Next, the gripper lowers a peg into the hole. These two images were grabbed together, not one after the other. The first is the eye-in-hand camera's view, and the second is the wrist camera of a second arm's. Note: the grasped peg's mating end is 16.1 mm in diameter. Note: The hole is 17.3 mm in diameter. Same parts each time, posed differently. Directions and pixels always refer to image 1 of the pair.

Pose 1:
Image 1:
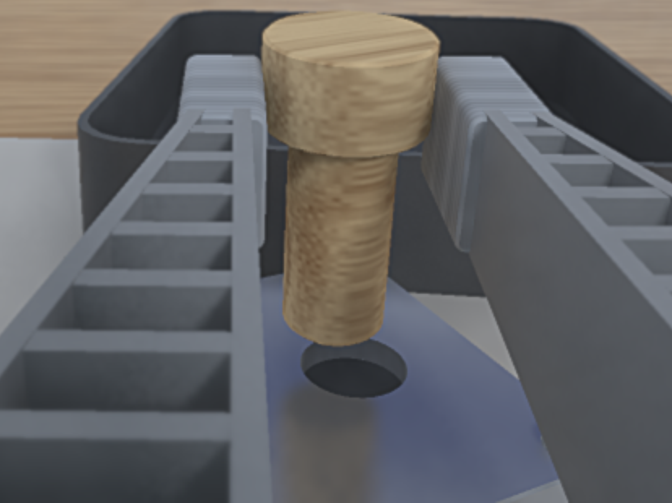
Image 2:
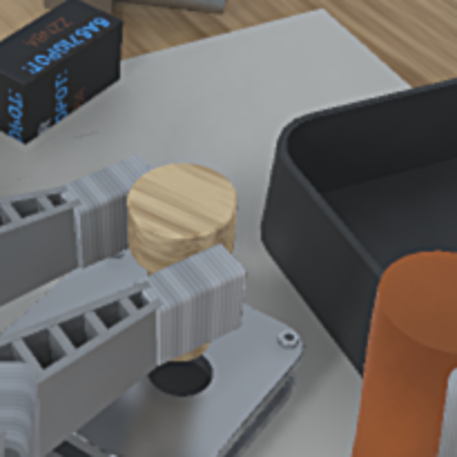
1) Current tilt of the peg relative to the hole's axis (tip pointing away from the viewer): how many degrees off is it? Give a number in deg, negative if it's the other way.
5.4
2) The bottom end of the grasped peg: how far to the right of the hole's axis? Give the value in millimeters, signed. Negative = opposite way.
-3.7
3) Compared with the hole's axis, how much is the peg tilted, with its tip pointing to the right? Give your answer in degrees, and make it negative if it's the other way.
-0.9
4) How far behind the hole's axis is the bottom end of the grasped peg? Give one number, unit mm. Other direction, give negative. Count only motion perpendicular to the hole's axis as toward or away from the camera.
0.6
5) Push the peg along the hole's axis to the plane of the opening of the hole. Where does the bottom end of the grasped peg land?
(330, 360)
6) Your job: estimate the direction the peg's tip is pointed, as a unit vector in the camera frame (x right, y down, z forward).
[0.00, 0.92, 0.39]

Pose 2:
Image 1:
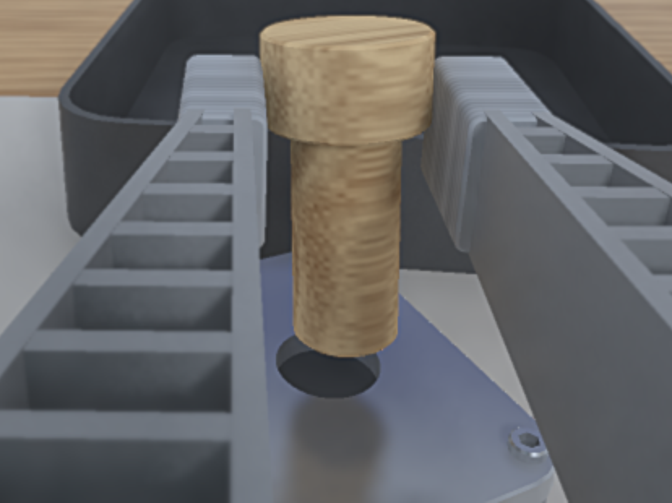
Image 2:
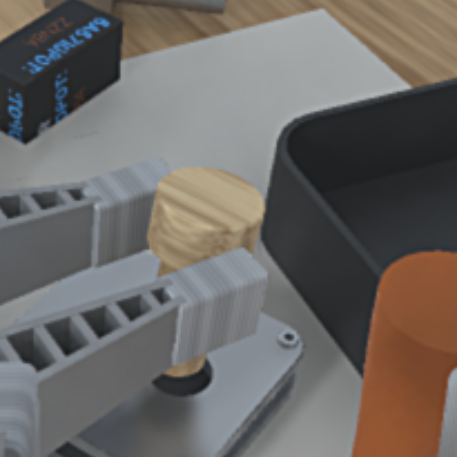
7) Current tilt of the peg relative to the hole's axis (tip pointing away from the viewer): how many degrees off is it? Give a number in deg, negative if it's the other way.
-7.0
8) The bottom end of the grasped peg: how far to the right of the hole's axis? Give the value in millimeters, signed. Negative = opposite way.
2.4
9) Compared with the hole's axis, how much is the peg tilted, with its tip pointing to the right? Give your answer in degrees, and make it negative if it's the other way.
3.3
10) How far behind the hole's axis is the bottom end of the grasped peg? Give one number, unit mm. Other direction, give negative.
-4.1
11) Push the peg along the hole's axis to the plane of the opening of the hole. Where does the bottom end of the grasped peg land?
(341, 380)
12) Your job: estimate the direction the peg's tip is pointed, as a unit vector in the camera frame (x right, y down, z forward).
[0.04, 0.96, 0.26]

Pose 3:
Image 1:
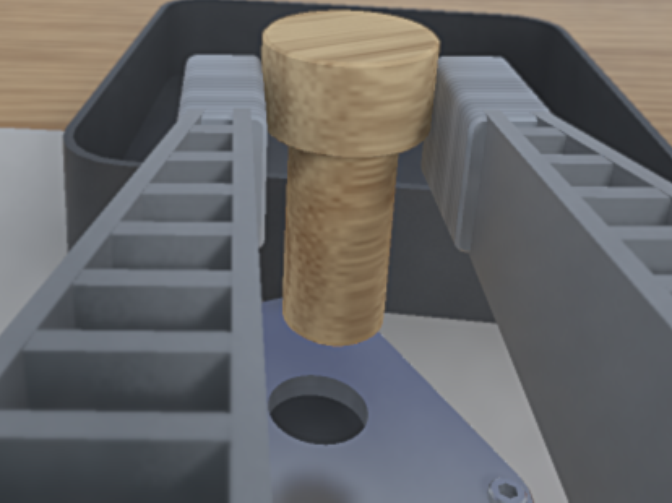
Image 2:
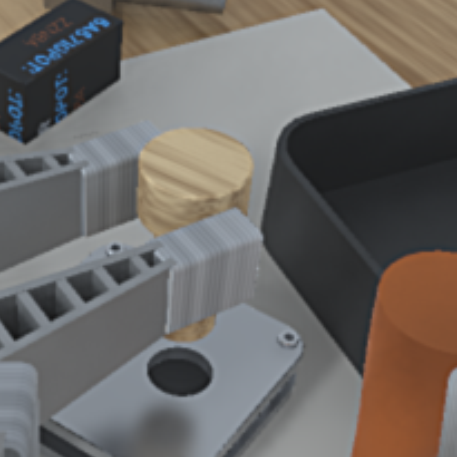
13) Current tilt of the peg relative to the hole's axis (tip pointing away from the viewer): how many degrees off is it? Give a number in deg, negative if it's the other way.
1.6
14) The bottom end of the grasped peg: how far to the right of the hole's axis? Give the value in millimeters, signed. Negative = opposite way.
1.1
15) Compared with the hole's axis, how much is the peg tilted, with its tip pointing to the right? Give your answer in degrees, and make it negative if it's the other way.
1.2
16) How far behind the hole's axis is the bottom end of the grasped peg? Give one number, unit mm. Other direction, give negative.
-2.1
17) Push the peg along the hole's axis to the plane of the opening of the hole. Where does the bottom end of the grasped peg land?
(323, 417)
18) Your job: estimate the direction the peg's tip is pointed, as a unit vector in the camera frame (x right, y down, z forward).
[0.00, 0.92, 0.39]

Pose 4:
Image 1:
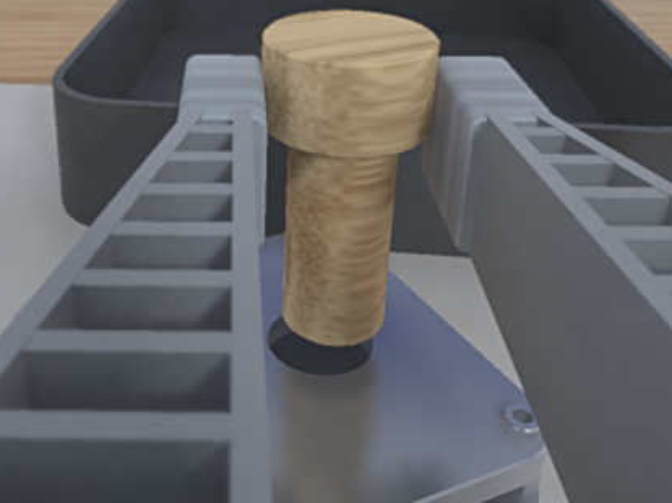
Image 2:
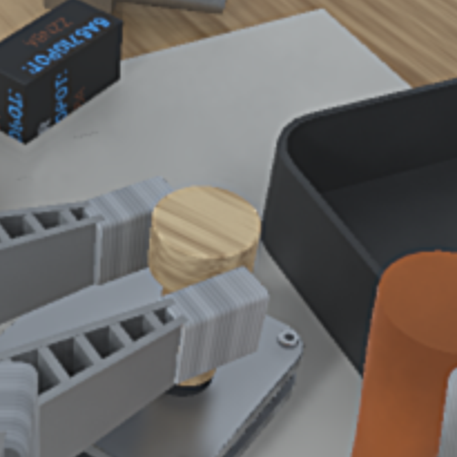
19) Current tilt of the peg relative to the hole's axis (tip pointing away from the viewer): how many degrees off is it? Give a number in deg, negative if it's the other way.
0.0
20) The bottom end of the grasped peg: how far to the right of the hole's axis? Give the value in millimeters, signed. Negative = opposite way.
1.8
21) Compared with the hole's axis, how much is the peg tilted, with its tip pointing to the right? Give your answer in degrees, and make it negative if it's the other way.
0.0
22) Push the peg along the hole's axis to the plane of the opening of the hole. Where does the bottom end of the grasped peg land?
(330, 339)
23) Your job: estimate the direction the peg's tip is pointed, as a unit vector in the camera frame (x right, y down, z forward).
[0.00, 0.92, 0.39]
